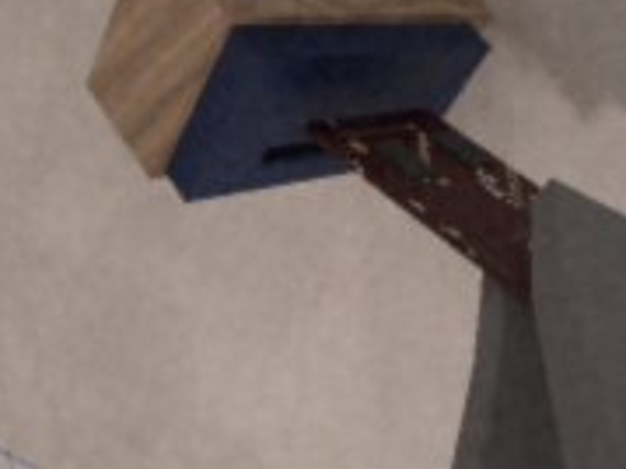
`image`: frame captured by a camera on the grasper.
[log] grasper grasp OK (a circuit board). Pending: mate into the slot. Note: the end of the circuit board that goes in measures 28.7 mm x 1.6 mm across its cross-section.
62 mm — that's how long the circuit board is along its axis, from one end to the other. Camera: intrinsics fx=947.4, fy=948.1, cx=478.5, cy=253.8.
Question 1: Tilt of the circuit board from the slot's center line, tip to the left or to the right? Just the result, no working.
Left
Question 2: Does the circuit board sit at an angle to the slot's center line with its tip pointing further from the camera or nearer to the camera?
Further
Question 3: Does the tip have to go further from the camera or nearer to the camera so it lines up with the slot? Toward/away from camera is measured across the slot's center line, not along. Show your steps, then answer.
Tip at (366, 117), slot at (334, 147)
Gap along the axis ≈ 3.1 mm
Pushed straight in, it lands at (356, 104)
Its miss has a component of 20.9 px nearer to the camera
Scale that way ≈ 2.74 px/mm
Offset = 20.9 / 2.74 = 7.6 mm
Answer: Further
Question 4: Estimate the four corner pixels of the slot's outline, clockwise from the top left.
(269, 149), (399, 131), (390, 145), (260, 165)
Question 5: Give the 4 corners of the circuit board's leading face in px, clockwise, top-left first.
(302, 120), (424, 106), (422, 114), (300, 129)
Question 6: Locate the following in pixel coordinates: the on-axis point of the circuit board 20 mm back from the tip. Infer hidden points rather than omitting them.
(449, 178)
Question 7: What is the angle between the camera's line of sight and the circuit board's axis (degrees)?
54 degrees
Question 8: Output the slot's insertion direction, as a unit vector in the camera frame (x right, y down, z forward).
[-0.59, -0.75, 0.29]
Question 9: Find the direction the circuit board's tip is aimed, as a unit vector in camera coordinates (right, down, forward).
[-0.71, -0.55, 0.44]
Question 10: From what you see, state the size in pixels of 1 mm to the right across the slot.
5.7
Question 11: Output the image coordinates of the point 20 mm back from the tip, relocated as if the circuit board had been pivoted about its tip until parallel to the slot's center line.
(435, 205)
